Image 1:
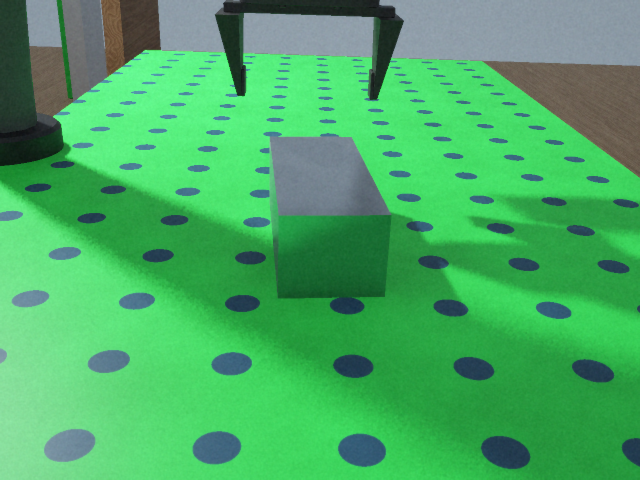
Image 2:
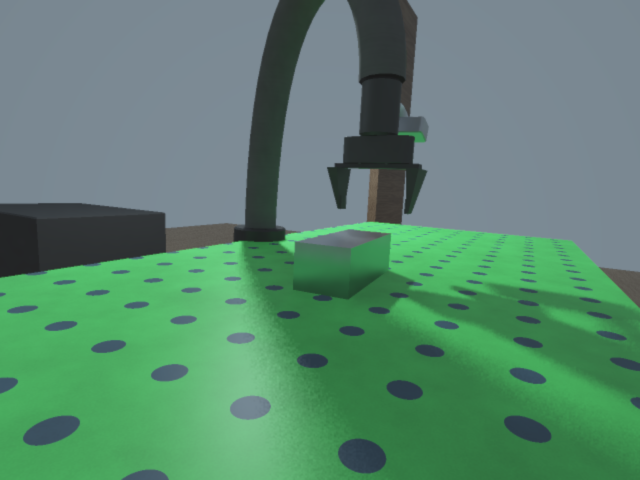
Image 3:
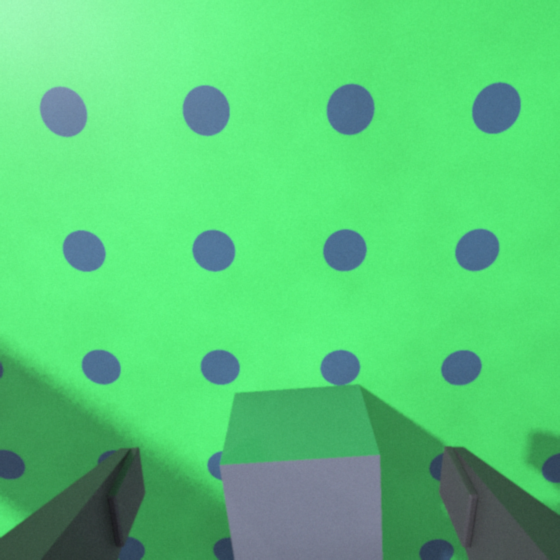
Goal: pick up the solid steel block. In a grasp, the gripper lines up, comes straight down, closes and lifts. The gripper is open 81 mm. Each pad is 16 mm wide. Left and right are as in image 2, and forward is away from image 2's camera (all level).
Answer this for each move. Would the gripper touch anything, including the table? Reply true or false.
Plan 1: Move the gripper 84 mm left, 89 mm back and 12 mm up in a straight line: false
